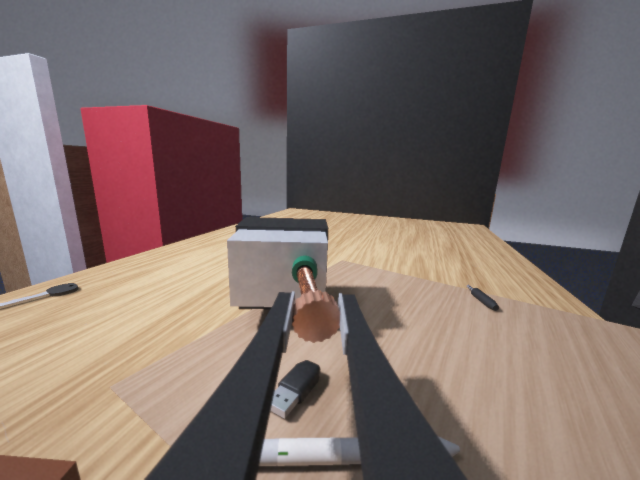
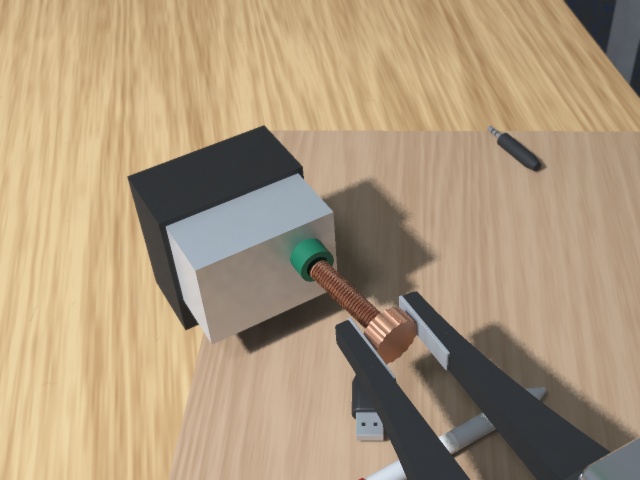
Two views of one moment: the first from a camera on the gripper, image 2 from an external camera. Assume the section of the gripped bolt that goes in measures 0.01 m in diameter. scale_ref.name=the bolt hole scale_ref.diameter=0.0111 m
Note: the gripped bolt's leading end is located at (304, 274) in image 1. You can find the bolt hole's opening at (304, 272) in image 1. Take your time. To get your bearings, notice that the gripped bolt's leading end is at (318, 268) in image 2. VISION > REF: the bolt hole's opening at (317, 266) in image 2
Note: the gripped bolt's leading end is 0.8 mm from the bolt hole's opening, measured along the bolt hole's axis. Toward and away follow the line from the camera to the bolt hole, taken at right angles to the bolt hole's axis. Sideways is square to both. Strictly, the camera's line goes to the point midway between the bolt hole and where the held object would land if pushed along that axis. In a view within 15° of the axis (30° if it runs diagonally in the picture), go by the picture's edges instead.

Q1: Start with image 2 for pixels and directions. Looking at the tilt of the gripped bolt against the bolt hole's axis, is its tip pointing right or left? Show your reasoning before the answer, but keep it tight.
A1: Tip at (318, 268)
50 mm back along its center line: (390, 337)
If it were straight, that would be at (378, 340)
The difference has a component of 11.9 px right
At about 2.4 px/mm, that's 11.9 / 2.4 = 5.0 mm
Its rear end leans asin(5.0 / 50) = 6° that way, so its tip points left
So: left
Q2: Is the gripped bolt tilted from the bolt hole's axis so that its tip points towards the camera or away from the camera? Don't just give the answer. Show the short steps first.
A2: If it were straight, the gripped bolt would be seen about 51° from end-on
It's seen about 57° from end-on
Its rear end leans 57 - 51 = 6° away from the camera, so its tip points towards the camera
So: towards
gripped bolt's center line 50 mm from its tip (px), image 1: (316, 317)
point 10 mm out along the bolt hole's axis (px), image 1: (304, 278)
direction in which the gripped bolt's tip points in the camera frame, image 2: [-0.61, -0.56, 0.56]
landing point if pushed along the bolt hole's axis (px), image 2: (317, 267)
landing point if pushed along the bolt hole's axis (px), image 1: (304, 273)
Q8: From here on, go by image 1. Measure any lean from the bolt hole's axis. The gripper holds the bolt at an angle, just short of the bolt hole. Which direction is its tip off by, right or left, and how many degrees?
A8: Left, 8 degrees
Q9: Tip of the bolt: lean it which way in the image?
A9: Right
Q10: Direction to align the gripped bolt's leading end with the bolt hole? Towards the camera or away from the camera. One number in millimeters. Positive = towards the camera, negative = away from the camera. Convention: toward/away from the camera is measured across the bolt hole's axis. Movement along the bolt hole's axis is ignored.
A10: 0.7
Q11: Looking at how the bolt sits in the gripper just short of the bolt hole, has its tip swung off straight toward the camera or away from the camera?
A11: Its tip has swung 3° toward the camera.
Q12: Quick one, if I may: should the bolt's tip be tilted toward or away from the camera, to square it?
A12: Away
